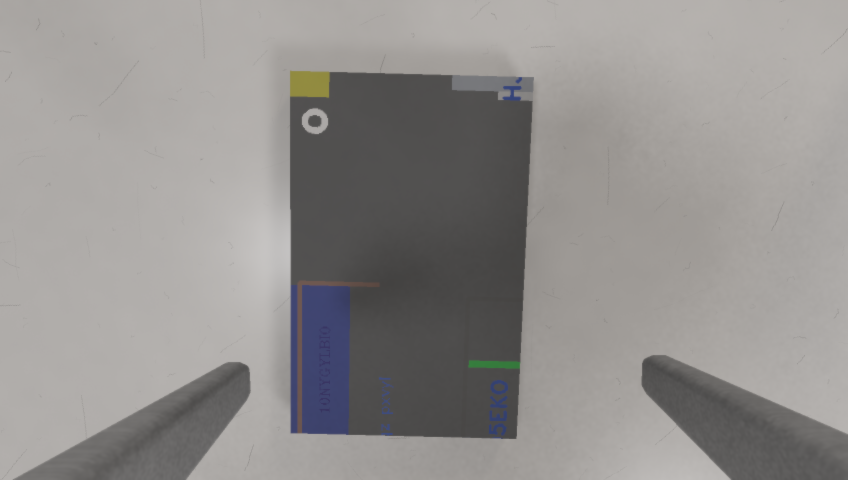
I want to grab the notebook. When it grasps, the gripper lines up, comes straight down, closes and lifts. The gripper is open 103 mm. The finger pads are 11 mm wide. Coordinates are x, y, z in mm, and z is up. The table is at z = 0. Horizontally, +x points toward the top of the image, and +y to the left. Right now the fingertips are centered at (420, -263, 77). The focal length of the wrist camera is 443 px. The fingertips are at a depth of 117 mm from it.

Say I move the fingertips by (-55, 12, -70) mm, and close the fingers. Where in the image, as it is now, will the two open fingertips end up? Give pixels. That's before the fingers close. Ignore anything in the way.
(290, 436) and (528, 432)

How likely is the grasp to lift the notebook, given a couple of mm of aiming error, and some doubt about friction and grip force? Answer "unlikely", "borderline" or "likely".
borderline
